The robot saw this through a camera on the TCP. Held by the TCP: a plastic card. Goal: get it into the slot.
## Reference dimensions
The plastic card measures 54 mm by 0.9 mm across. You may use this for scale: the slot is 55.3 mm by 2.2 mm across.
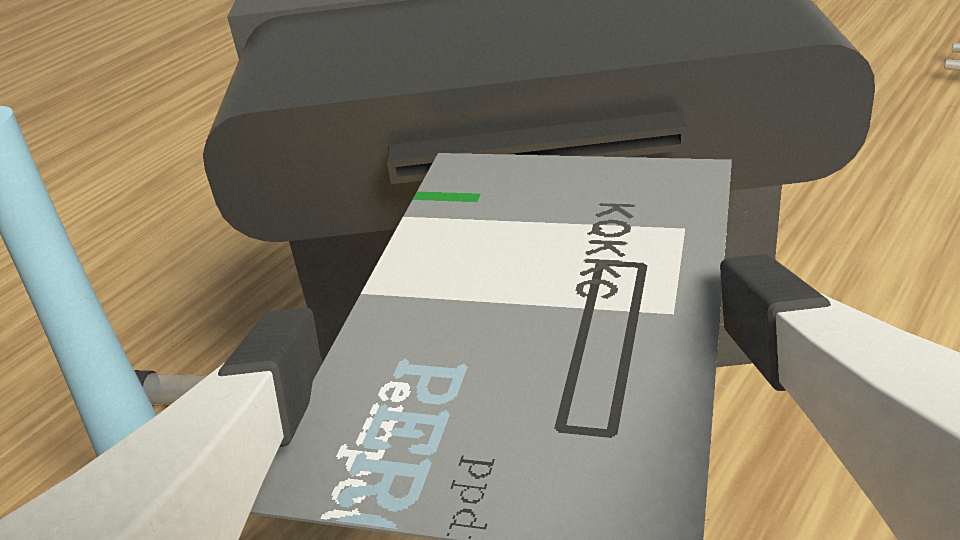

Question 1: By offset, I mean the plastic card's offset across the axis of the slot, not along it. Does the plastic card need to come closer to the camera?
No.
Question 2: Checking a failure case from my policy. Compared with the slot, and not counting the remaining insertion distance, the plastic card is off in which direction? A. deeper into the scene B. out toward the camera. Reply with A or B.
B
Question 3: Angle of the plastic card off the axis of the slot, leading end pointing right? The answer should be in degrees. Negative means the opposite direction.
16.4
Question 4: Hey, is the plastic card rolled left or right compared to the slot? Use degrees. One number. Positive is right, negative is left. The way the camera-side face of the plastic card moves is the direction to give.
-0.4
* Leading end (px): [579, 157]
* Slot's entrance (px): [538, 155]
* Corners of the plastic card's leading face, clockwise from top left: [445, 152], [723, 158], [723, 163], [446, 156]
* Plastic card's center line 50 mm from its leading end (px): [522, 334]
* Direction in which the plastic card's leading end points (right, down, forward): [0.24, -0.59, 0.77]
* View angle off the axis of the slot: 29.6°
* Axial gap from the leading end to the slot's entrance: 9.0 mm
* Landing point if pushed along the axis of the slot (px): [573, 134]
